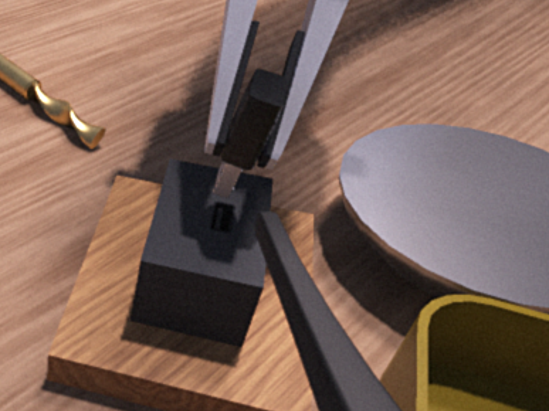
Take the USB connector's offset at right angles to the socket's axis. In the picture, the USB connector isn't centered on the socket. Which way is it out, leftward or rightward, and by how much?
Leftward, 2 mm
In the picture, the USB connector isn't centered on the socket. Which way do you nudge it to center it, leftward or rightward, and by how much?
Rightward, 2 mm
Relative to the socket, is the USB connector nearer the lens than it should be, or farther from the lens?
Farther
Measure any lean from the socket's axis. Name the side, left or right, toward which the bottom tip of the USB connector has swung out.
left
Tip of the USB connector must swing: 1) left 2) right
2
